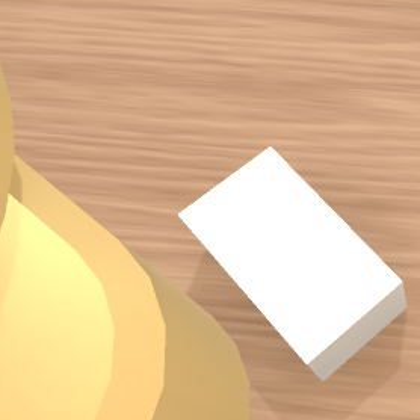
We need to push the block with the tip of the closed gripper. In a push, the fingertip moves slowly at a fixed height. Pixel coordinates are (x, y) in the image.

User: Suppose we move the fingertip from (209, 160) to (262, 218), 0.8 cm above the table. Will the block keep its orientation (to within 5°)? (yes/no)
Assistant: yes
